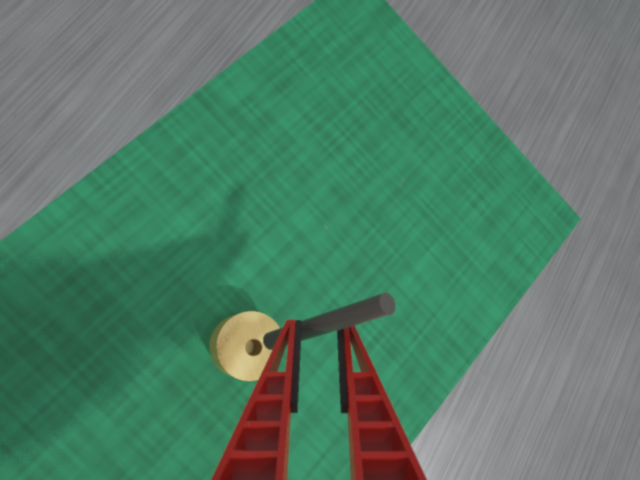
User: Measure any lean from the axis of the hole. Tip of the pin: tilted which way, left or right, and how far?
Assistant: 23° to the left
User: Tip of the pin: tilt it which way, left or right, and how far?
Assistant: 23° to the right
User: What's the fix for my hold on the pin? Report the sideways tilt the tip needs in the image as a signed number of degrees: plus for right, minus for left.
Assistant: 23°
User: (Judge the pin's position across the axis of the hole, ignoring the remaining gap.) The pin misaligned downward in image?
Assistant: No
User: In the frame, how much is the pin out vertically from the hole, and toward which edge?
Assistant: 2.6 mm, toward the top edge
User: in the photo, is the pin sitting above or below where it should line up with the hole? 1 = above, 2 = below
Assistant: 1
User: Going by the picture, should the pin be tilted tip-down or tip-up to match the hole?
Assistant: tip-up
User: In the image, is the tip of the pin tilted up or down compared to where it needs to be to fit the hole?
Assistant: down
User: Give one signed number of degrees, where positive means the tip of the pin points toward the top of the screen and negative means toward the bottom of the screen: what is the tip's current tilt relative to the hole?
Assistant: -10
